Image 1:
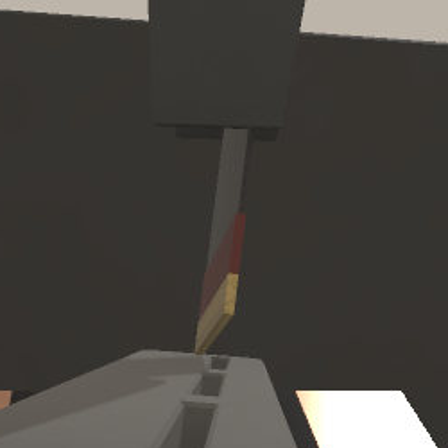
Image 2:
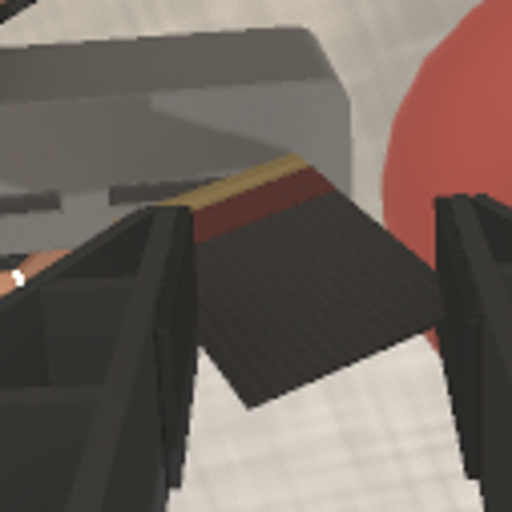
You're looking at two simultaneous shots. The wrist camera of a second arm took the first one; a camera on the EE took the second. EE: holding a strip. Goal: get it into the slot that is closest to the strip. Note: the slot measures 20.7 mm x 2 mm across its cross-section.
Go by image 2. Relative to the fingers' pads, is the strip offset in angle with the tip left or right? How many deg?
Left, 24 degrees
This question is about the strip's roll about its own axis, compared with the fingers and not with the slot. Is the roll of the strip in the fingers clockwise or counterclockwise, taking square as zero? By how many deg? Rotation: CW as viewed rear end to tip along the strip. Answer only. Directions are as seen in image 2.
Counterclockwise, 10 degrees
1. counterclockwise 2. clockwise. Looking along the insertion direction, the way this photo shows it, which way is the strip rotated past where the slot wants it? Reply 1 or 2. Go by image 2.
1
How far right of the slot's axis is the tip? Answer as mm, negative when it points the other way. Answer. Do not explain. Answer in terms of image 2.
-0.6
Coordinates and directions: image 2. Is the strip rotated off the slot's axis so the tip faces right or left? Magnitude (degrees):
Left, 16 degrees
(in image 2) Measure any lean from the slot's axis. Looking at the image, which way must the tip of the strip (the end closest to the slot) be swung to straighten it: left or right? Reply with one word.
right
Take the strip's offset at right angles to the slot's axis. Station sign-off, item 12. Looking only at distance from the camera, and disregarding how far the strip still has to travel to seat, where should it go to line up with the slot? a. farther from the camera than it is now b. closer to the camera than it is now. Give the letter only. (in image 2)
a
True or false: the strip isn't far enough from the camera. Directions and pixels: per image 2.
True
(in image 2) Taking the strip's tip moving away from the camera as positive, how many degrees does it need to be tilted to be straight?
3°
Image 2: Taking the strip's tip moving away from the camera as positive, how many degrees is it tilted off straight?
-3°
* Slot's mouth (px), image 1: [218, 362]
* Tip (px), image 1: [211, 336]
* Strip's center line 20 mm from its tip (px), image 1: [233, 158]
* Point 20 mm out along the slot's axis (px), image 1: [238, 171]
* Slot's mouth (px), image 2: [211, 188]
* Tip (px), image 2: [206, 190]
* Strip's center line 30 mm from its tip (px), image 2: [337, 326]
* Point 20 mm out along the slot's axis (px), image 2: [229, 276]
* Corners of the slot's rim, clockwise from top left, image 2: [107, 188], [312, 170], [313, 188], [109, 206]
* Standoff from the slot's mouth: 2.8 mm
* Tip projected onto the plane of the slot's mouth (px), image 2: [204, 179]
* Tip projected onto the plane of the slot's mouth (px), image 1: [209, 362]
